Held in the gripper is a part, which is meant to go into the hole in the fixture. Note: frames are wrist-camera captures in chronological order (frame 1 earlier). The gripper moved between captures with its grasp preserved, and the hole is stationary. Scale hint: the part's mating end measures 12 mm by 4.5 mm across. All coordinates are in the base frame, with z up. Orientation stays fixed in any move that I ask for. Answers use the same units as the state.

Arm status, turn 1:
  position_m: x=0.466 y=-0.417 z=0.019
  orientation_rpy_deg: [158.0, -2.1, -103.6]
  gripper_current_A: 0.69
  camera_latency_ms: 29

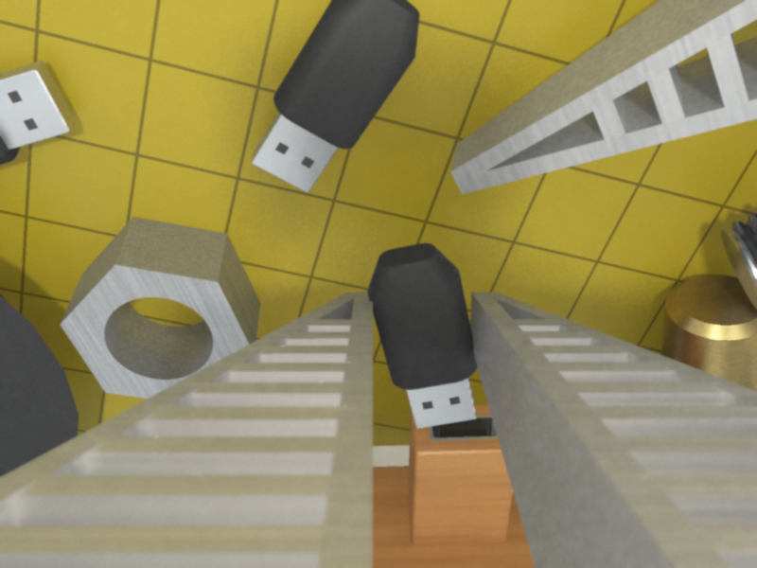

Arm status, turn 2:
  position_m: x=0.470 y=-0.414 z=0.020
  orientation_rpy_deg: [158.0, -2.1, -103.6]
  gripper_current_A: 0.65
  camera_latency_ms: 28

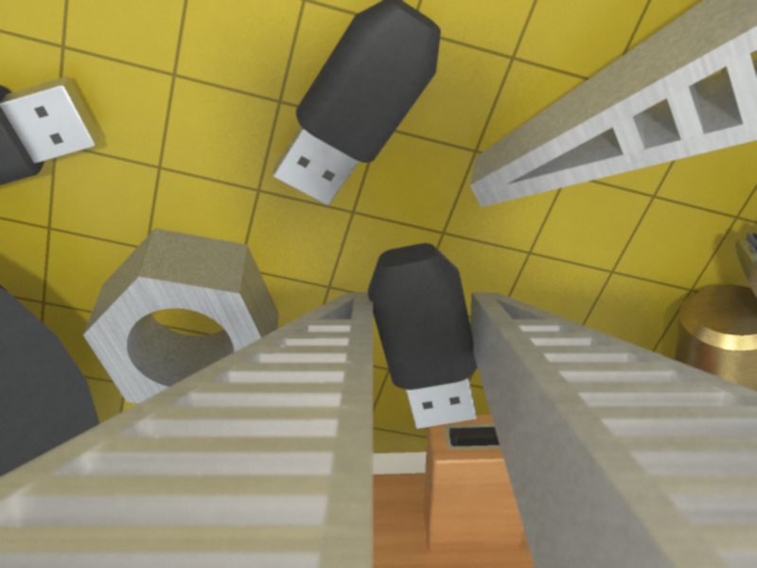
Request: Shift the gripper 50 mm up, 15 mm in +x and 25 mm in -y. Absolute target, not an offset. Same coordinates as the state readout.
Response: x=0.485 y=-0.439 z=0.070
